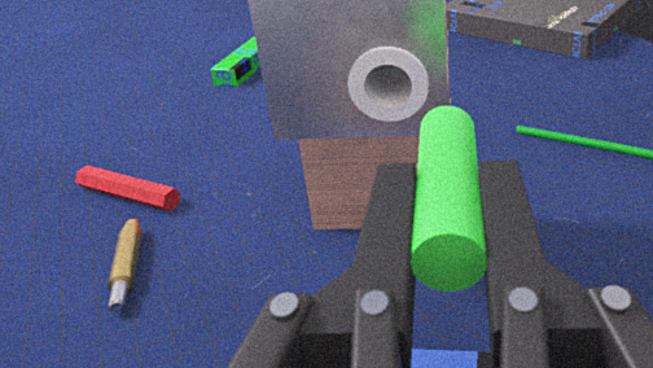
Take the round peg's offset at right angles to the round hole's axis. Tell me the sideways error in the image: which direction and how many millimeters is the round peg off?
Right, 18 mm
